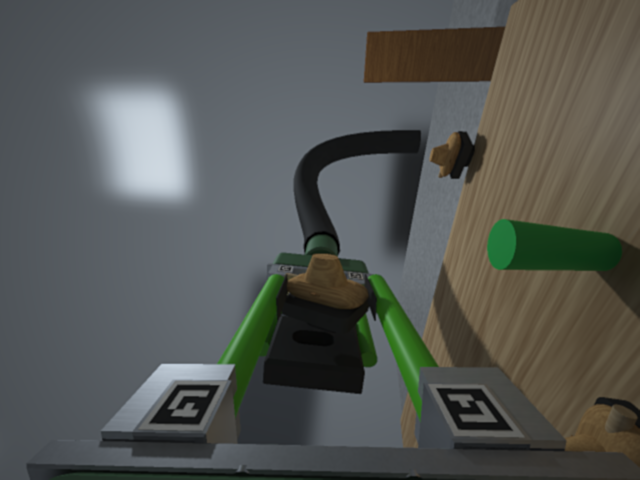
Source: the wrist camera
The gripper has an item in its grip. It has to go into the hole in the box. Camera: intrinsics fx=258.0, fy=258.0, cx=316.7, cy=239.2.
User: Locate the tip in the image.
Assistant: (325,323)

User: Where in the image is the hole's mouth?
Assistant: (313,337)

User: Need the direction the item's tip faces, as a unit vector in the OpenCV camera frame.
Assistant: [0.01, 0.98, 0.21]

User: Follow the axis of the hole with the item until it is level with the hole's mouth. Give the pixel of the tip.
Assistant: (324,338)

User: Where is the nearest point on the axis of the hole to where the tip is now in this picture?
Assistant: (315,322)

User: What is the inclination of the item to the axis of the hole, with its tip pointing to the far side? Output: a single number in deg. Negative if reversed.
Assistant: 1

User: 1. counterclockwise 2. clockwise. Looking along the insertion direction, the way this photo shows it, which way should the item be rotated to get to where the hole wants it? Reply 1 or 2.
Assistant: 1

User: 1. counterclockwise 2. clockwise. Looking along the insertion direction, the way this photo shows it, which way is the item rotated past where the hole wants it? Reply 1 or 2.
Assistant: 2

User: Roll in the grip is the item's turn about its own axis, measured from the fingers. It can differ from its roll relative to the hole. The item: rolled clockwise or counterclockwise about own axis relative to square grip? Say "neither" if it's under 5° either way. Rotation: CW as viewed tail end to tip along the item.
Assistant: clockwise

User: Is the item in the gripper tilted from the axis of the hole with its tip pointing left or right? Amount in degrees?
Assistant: 6° right

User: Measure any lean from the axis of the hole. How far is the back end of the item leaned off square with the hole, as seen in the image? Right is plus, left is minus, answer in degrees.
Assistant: -6°

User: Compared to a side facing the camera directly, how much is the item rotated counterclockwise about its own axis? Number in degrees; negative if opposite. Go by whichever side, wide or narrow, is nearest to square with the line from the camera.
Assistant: -31
